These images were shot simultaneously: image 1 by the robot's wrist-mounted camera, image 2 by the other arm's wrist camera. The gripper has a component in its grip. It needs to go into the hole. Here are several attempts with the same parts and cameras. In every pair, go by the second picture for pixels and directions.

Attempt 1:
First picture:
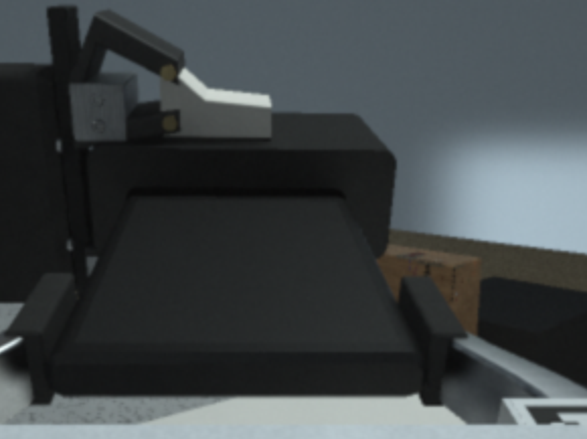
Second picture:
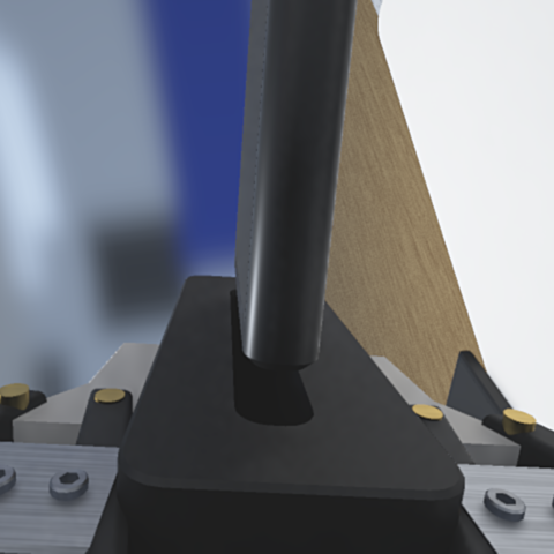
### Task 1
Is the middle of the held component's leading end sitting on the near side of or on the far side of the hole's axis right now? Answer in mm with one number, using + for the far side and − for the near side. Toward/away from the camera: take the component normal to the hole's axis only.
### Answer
0.3
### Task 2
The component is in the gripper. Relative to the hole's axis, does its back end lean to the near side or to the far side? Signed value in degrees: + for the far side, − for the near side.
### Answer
0
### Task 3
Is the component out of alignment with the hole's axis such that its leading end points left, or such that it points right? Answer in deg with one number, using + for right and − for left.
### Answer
0
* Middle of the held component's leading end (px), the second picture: [261, 301]
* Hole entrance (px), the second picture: [257, 331]
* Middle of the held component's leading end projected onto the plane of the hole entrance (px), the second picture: [258, 331]
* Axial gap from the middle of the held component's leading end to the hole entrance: 6.3 mm

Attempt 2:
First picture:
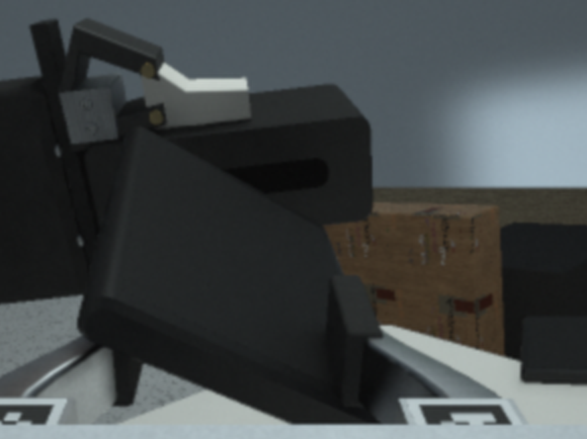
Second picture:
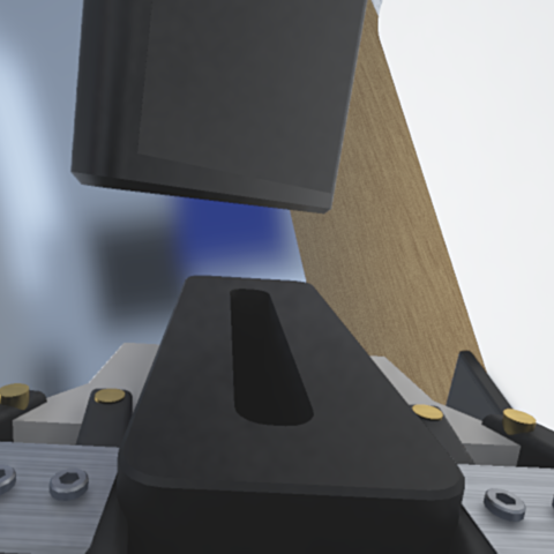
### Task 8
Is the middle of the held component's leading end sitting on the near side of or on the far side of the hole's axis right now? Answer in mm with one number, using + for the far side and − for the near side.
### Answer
1.1
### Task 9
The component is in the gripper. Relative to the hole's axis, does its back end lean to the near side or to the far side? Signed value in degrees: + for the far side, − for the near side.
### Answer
2
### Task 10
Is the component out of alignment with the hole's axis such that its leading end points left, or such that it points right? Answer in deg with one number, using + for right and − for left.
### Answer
-4
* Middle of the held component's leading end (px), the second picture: [236, 203]
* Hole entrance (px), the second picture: [257, 331]
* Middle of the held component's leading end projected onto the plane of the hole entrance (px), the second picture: [228, 327]
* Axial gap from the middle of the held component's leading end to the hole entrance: 25.0 mm

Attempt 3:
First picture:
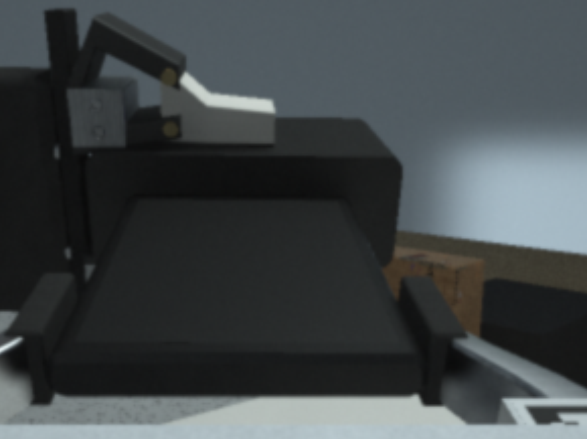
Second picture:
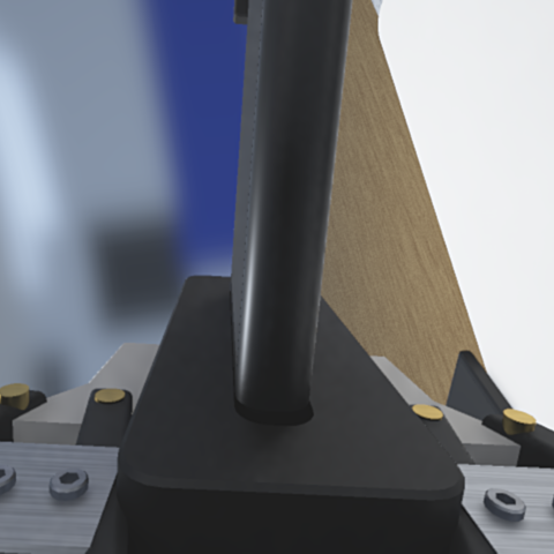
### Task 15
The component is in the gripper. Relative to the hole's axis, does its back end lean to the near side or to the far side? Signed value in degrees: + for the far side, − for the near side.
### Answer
0
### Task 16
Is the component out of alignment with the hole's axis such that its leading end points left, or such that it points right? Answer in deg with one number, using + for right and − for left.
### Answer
0
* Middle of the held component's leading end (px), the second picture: [255, 330]
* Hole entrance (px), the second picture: [257, 331]
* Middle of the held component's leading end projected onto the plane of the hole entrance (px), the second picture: [255, 331]
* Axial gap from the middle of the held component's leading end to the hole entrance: 0.2 mm

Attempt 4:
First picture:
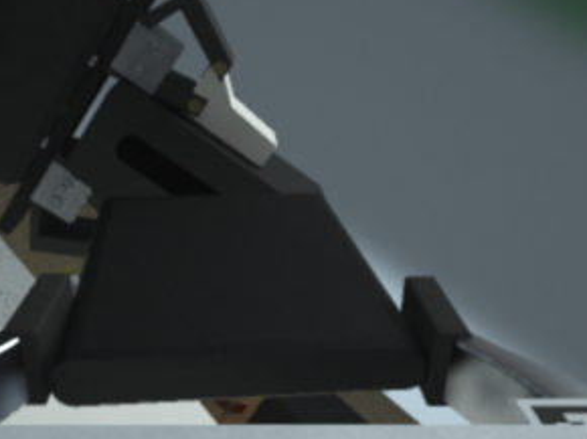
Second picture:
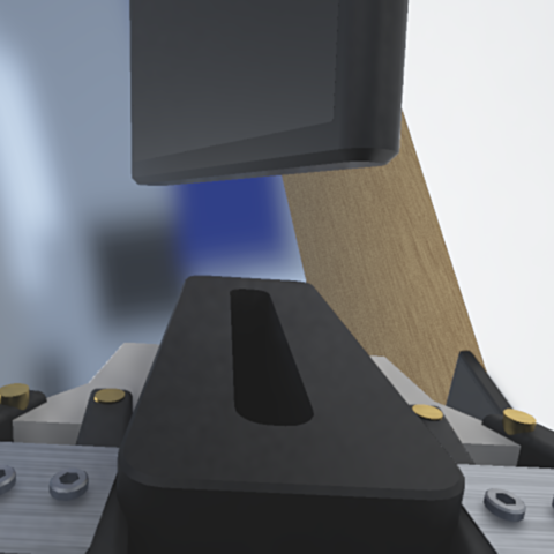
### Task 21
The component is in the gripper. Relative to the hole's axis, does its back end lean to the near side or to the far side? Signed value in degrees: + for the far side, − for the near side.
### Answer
5
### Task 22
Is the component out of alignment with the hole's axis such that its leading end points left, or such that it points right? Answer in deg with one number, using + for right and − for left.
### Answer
3
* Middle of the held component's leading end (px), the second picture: [226, 177]
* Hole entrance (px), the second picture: [257, 331]
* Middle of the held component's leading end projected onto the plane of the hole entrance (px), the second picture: [217, 328]
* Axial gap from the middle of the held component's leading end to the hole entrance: 29.7 mm
